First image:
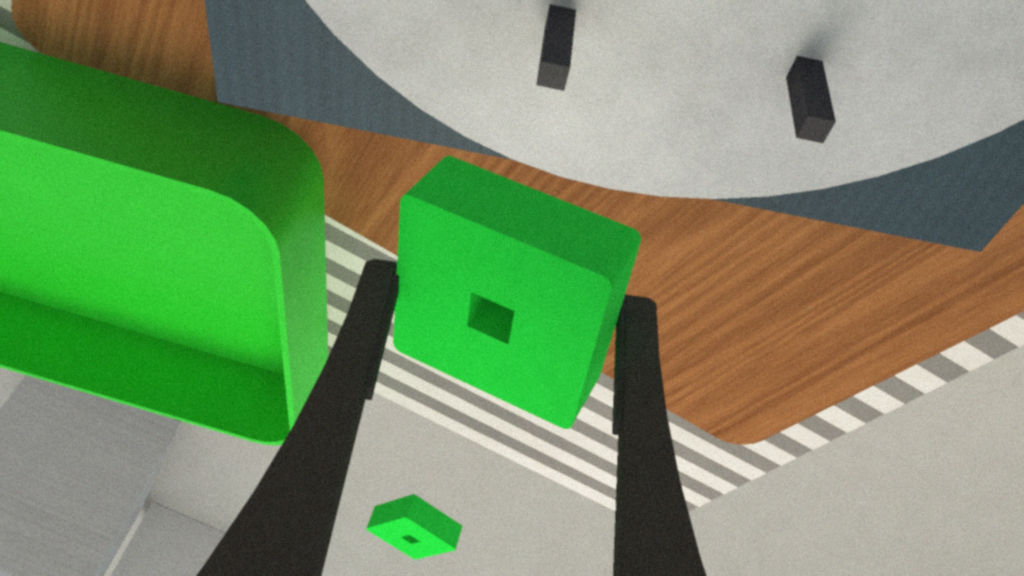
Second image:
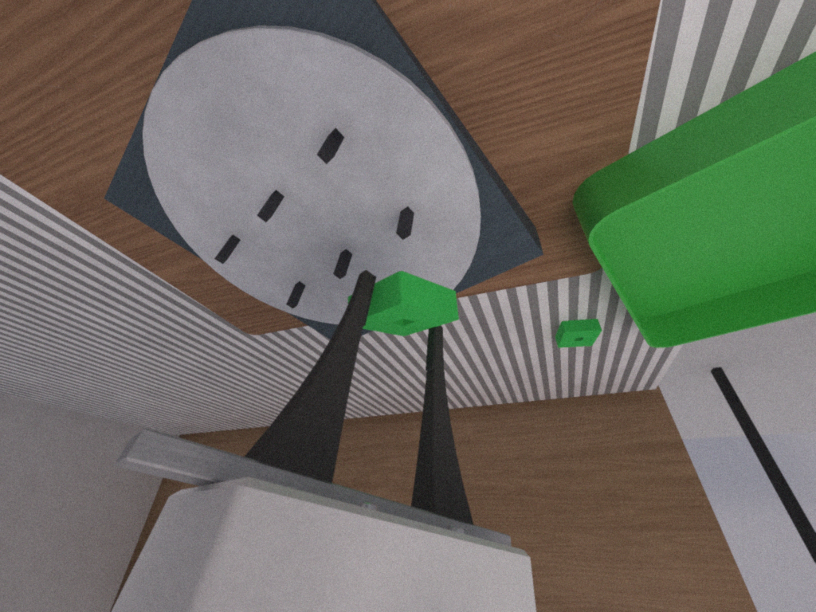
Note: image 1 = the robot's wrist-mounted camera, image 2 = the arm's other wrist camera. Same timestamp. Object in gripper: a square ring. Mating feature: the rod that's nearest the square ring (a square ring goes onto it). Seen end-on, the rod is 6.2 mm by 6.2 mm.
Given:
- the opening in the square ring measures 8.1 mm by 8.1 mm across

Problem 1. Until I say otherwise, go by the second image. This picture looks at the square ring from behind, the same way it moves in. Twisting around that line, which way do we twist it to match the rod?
Clockwise.
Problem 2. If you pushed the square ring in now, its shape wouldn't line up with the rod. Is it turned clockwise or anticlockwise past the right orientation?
It's turned anticlockwise past it.
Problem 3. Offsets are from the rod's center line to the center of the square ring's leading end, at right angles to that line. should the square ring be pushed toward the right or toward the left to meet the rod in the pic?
toward the left
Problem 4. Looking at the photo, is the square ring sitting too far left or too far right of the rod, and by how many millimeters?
Too far right, 4.3 mm
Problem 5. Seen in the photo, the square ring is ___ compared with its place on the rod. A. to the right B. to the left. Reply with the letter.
A
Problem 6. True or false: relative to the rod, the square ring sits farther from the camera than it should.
False
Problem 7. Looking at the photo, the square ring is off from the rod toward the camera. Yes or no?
Yes
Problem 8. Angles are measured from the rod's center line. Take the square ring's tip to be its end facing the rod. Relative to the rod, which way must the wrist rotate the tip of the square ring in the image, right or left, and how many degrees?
Right, 11 degrees
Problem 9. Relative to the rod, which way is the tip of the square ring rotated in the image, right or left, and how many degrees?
Left, 11 degrees
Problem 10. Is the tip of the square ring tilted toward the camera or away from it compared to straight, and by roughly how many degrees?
Toward the camera, 19°
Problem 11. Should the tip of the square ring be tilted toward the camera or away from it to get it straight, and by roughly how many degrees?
Away from the camera, 19°
